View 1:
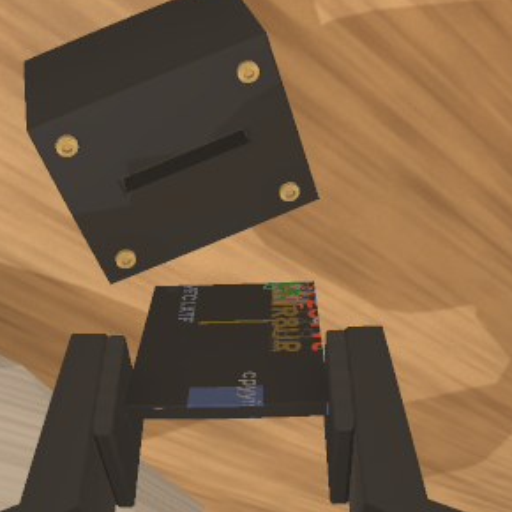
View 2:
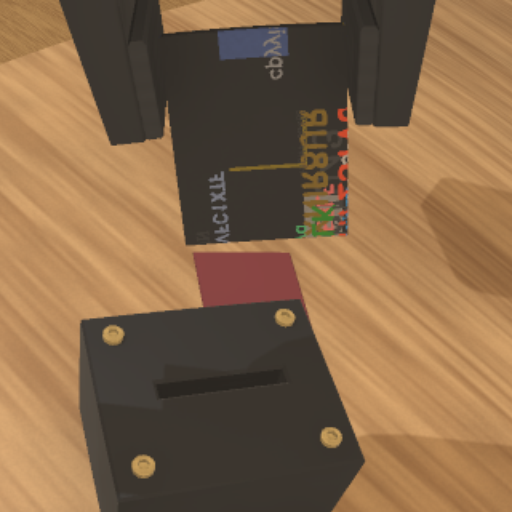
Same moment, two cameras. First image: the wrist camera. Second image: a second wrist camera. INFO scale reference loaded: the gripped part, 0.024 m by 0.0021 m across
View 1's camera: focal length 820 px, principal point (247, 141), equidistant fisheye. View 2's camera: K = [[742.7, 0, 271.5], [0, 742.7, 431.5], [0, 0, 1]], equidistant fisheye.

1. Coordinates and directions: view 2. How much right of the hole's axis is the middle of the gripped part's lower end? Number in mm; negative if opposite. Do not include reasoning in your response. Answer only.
0.0
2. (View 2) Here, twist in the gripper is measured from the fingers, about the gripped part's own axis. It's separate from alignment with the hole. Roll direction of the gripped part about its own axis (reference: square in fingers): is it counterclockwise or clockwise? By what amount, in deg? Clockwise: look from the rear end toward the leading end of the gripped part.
0 degrees
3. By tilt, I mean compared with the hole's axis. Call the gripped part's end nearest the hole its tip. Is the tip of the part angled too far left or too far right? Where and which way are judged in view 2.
Too far right
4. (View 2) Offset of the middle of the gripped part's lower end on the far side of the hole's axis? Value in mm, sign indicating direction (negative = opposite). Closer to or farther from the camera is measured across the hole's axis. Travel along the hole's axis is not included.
0.1
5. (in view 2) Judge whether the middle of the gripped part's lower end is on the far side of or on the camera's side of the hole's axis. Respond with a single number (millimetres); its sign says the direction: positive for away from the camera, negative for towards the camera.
0.1
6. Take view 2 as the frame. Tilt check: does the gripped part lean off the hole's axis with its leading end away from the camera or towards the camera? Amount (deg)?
11 degrees towards
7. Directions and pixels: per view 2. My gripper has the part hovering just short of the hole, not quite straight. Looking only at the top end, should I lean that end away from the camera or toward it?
Toward the camera.
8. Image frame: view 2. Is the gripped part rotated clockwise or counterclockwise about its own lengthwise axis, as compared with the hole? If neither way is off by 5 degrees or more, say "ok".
Clockwise
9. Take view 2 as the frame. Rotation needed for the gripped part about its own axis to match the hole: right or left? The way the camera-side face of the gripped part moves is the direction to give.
Right
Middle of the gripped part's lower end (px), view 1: (234, 289)
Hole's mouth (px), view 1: (186, 162)
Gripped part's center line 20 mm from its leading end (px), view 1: (229, 359)
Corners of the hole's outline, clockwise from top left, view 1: (121, 181), (245, 130), (250, 144), (127, 194)
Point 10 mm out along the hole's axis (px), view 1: (196, 191)
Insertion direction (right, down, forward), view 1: [-0.26, -0.49, 0.83]
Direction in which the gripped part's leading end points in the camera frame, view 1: [0.02, -0.29, 0.96]
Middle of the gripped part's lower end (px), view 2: (266, 237)
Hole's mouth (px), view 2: (223, 381)
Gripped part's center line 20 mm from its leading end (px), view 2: (258, 111)
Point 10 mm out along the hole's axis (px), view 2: (232, 349)
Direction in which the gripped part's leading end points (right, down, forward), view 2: [0.05, 0.72, 0.69]
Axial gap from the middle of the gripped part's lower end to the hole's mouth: 37.5 mm
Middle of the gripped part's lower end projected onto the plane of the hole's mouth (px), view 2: (223, 381)
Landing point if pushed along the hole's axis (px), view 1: (185, 162)
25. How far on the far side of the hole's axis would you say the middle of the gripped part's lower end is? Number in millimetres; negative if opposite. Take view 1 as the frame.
-0.1
